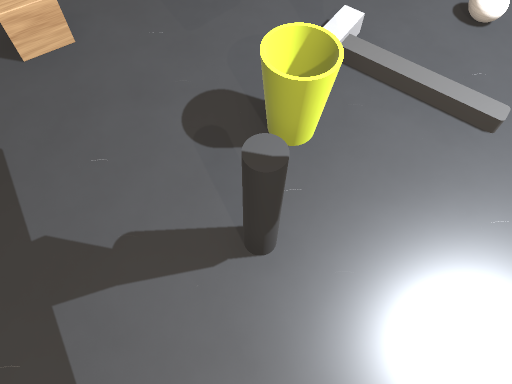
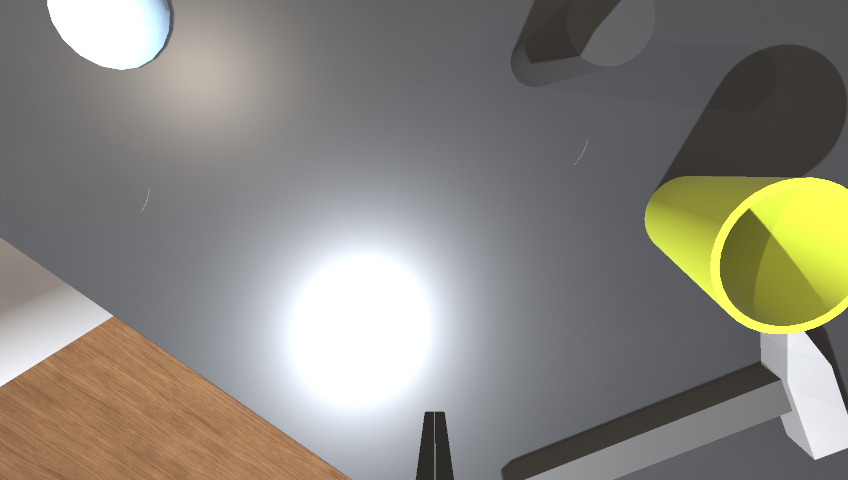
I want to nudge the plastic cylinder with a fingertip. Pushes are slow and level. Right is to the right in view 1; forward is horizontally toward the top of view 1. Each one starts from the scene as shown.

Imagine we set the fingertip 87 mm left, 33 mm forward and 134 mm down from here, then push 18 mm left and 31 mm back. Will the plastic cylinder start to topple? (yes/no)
yes

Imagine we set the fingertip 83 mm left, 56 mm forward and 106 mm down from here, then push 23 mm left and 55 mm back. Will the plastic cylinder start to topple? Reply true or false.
true
